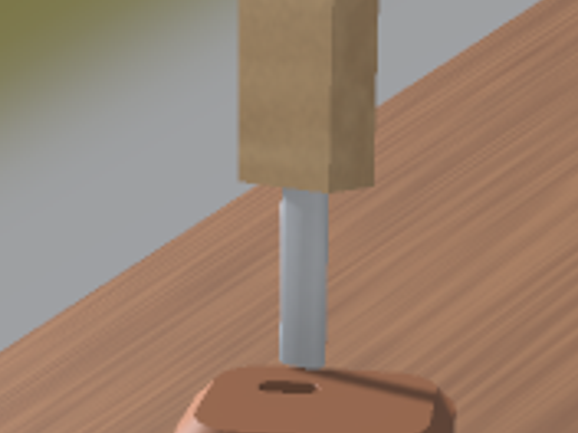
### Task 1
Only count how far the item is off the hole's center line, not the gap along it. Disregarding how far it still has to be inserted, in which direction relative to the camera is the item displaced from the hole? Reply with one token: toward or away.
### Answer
away
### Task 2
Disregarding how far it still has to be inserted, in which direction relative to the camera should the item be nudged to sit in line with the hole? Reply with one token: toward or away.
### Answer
toward
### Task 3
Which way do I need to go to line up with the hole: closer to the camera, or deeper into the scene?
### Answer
Closer to the camera.
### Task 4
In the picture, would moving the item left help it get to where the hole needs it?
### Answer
Yes
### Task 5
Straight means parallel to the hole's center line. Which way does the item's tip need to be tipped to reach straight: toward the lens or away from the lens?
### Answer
Away from the lens, by 6°.
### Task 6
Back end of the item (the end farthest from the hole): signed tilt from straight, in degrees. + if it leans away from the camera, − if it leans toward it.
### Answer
6°
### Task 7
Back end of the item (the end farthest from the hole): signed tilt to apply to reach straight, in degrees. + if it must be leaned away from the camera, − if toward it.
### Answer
-6°
